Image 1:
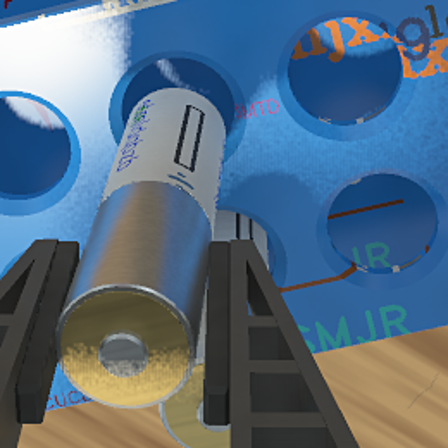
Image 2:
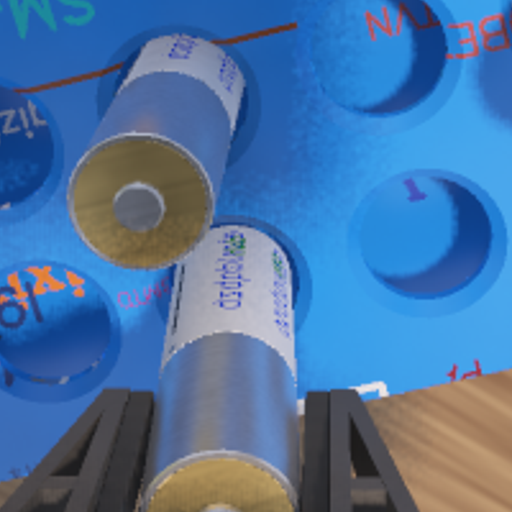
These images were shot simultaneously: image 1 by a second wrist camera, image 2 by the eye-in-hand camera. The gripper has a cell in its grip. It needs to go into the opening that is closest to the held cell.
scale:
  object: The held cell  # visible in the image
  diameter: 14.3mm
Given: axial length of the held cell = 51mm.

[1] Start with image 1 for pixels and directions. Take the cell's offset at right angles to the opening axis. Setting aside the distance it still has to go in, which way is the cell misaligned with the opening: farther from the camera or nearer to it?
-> Farther
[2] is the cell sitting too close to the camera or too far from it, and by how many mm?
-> too far from the camera, 2.1 mm
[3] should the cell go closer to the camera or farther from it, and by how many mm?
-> closer to the camera, 2.1 mm
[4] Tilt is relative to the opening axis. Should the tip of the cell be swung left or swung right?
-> It should be swung left.
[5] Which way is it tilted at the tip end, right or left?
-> right
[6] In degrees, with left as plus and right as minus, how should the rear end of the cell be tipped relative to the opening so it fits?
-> -3°
